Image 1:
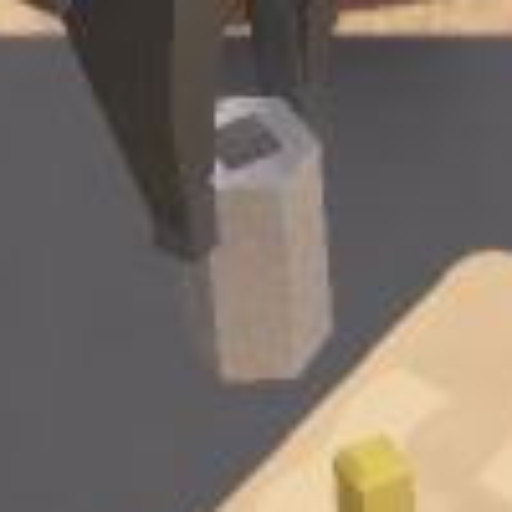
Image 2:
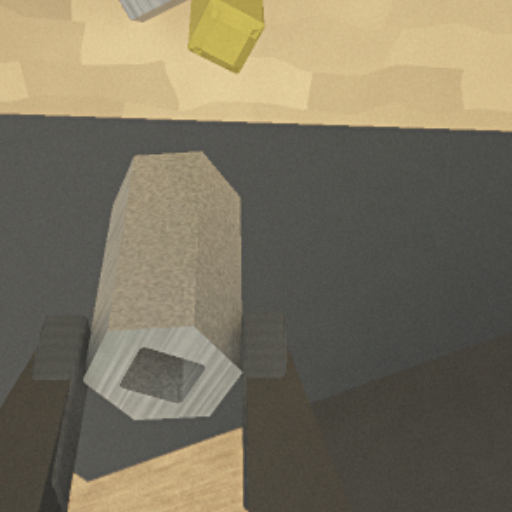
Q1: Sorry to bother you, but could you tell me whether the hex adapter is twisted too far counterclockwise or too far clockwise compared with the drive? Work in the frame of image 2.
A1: Counterclockwise

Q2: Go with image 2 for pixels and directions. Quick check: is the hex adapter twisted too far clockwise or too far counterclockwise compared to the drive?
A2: counterclockwise

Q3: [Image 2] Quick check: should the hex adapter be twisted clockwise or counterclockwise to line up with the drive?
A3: clockwise

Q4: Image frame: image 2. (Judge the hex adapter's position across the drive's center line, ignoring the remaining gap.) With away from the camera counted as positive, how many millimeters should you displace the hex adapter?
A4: -27.9 mm

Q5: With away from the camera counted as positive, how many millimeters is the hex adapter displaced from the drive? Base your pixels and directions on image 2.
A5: 27.9 mm

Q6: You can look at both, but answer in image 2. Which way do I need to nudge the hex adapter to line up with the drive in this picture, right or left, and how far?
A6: Right, 6.9 mm

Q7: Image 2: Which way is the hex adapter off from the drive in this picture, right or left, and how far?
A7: Left, 6.9 mm
